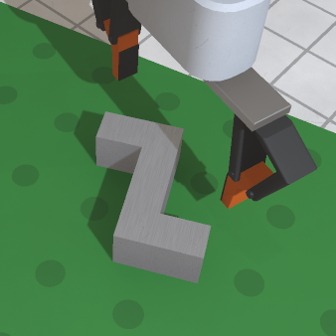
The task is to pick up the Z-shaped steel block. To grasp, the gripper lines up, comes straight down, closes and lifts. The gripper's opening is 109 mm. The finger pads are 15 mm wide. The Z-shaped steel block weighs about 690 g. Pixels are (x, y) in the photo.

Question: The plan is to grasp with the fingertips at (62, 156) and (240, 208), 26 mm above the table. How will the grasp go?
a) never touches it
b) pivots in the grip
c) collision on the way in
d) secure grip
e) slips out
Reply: d
